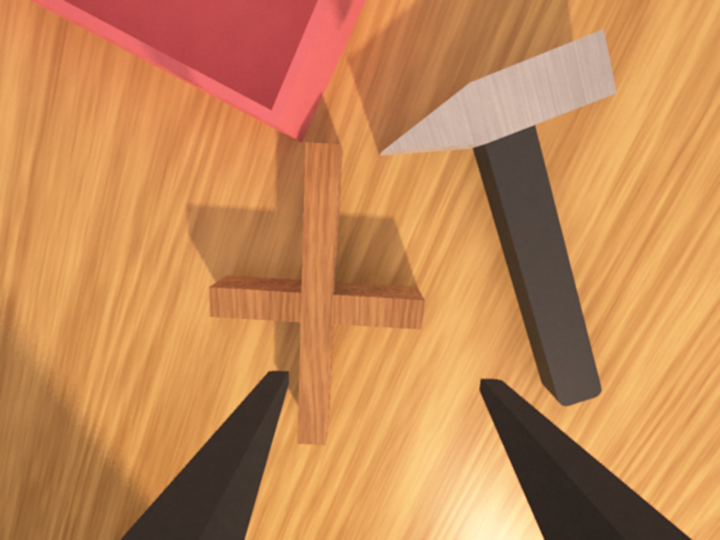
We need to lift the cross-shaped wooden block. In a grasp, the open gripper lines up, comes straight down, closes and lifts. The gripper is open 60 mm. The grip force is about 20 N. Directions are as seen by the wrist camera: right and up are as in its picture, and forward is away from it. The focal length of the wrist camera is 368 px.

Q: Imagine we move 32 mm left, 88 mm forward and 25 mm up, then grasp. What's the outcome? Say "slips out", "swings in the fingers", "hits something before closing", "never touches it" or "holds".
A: hits something before closing
